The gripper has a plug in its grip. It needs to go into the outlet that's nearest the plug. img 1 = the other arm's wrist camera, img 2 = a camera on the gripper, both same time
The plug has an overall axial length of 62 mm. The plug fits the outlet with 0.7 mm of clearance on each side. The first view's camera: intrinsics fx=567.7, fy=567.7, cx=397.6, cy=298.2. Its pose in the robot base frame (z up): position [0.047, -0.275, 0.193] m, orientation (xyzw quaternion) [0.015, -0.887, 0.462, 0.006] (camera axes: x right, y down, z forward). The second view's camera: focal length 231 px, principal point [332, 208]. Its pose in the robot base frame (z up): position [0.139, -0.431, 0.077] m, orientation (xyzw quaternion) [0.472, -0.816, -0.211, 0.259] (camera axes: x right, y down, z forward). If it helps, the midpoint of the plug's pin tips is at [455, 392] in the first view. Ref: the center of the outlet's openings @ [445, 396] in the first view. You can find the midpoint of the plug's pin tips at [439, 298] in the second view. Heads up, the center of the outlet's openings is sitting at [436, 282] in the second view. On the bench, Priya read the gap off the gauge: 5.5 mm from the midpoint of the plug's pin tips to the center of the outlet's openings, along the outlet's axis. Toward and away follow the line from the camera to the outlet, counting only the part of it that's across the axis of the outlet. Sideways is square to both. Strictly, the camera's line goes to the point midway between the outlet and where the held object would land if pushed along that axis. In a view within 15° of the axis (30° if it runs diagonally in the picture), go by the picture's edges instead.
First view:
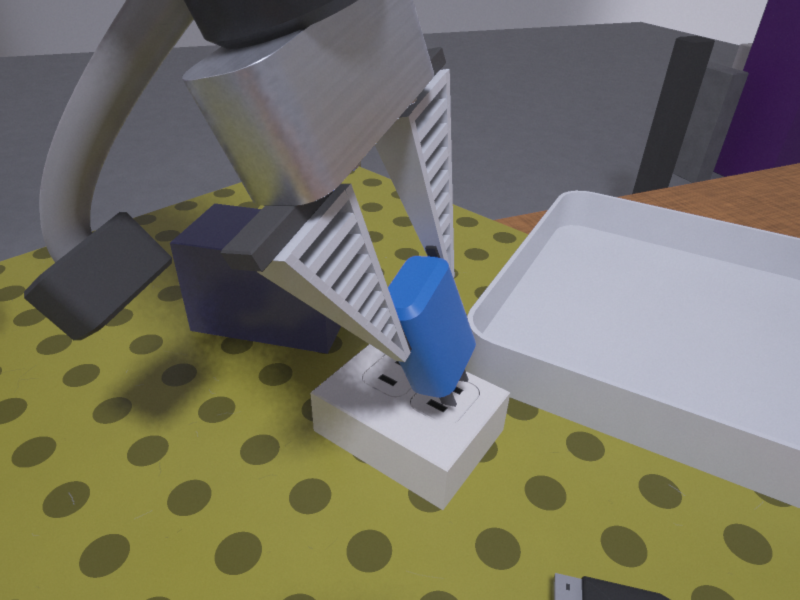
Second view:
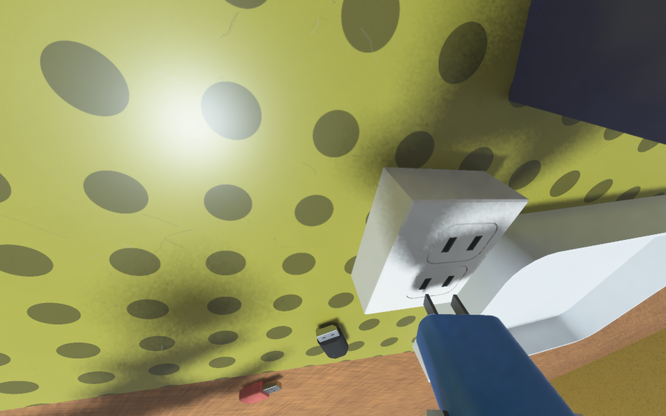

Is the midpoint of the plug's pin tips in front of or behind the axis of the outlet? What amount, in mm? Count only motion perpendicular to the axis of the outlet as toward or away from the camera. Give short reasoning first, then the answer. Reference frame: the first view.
The first view: tip at [455, 392], outlet at [445, 396]
The second view: tip at [439, 298], outlet at [436, 282]
Let g be the gap along the axis, d the offset away from the first view's camera, and s the offset to the right in the first view
s ≈ 4.0 mm
In the first view it looks 2.3 mm out along the axis: 0.71 g + 0.7 d - 0.01 s = 2.3
In the second view it looks -3.2 mm across the axis (right is positive): 0.96 d - 0.27 s = -3.2
Solving: g = 5.5 mm, d = -2.2 mm
So: in front, 2.2 mm
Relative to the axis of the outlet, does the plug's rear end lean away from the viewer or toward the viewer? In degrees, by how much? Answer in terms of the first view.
toward, 9°
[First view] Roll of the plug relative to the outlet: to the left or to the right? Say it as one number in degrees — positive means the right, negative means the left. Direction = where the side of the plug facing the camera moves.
+7
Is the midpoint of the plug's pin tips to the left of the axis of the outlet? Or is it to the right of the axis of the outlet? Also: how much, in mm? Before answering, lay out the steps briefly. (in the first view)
Tip at [455, 392], outlet at [445, 396]
Gap along the axis ≈ 5.5 mm
Pushed straight in, it lands at [454, 401]
Its miss has a component of 9.7 px to the right
Scale that way ≈ 2.41 px/mm
Offset = 9.7 / 2.41 = 4.0 mm
So: right, 4.0 mm
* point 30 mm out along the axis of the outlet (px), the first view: [450, 341]
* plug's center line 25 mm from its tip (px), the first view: [438, 351]
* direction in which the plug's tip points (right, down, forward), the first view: [0.32, 0.72, 0.62]
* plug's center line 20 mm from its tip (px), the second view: [460, 337]
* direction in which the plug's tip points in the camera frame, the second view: [0.02, -0.37, 0.93]
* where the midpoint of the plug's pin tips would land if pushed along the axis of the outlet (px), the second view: [432, 288]
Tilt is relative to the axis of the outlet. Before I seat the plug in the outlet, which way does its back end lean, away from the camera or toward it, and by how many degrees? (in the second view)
Toward the camera, by 21 degrees.
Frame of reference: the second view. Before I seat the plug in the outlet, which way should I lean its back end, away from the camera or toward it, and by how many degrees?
Away from the camera, by 21 degrees.
